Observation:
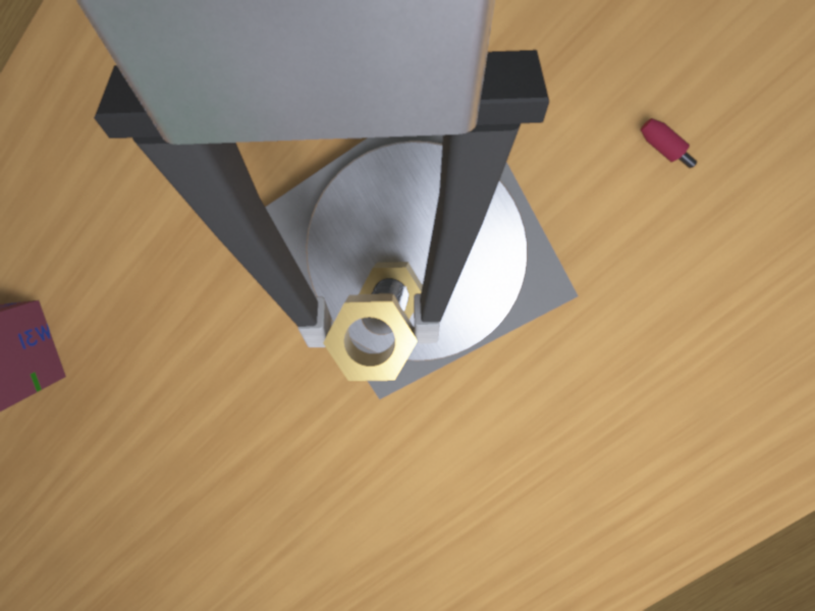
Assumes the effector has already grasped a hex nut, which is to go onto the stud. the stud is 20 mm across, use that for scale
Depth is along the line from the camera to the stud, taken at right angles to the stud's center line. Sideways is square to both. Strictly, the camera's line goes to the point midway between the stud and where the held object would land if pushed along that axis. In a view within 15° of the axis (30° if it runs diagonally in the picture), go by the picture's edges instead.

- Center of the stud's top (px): (380, 316)
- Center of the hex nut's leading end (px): (372, 330)
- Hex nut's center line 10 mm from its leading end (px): (371, 337)
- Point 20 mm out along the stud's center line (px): (374, 330)
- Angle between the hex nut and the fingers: 39°
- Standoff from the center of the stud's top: 23.2 mm
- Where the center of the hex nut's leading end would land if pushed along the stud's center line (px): (380, 314)
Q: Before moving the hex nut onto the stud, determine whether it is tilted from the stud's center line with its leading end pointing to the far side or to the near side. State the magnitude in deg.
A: 6° to the far side
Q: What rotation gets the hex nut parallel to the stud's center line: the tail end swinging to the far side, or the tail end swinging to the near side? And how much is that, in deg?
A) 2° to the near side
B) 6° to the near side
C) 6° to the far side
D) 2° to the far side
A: C
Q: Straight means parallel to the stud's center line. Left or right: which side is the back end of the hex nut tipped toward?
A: Right
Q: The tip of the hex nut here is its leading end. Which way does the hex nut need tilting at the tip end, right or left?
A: Right
